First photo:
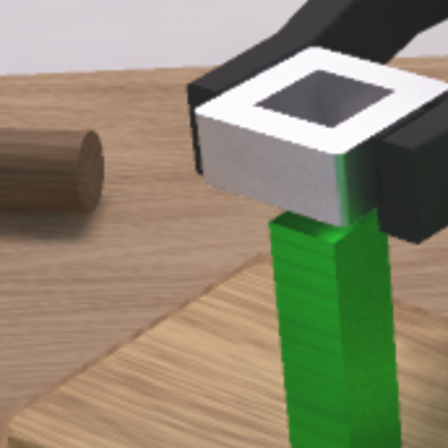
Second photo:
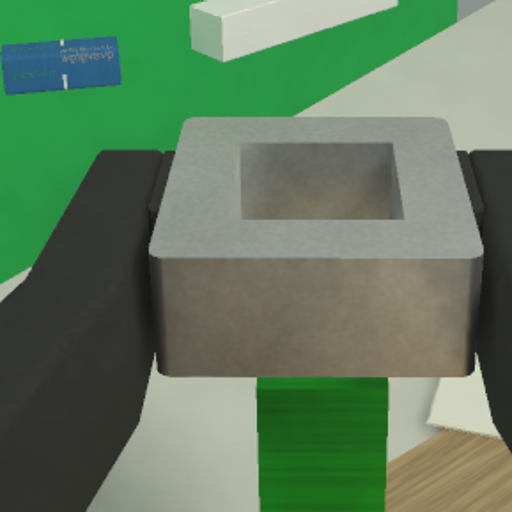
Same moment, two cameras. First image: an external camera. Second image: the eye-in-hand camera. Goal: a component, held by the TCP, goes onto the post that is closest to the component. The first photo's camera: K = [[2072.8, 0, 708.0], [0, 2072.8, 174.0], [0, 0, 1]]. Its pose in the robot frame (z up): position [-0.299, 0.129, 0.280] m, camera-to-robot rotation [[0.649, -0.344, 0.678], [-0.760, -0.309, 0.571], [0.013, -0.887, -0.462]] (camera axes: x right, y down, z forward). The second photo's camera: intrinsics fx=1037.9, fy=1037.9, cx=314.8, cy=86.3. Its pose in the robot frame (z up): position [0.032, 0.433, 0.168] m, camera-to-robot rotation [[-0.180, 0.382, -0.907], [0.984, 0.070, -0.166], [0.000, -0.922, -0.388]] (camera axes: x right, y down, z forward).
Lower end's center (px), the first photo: (330, 169)
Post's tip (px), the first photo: (327, 215)
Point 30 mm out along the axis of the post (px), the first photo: (316, 75)
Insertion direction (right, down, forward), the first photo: [-0.01, 0.89, 0.46]
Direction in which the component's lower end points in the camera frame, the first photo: [-0.01, 0.89, 0.46]
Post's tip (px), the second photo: (322, 348)
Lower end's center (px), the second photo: (315, 287)
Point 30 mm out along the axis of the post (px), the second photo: (322, 136)
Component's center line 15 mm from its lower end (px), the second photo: (316, 180)
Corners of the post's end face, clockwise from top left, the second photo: (262, 311), (381, 311), (389, 389), (256, 389)
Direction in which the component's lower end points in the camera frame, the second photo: [0.00, 0.92, 0.39]
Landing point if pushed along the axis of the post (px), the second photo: (315, 353)
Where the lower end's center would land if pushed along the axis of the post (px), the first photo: (334, 214)

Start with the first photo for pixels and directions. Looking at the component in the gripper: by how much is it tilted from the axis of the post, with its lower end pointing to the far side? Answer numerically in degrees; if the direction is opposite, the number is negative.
0.0

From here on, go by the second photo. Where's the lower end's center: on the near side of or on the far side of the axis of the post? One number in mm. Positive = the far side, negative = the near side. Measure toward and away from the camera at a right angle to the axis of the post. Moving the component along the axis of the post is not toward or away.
-1.1
